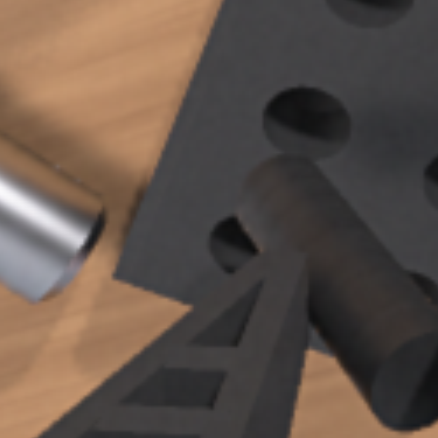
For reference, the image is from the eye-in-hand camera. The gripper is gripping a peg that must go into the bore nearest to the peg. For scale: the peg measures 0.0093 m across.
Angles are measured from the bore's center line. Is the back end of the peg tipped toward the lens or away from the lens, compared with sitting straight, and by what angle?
Toward the lens, 16°
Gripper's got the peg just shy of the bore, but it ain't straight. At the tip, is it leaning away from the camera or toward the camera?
Away
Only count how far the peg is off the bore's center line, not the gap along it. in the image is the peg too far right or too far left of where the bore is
too far left
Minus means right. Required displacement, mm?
-0.7 mm
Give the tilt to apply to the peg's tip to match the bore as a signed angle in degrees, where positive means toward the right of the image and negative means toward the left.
+28°
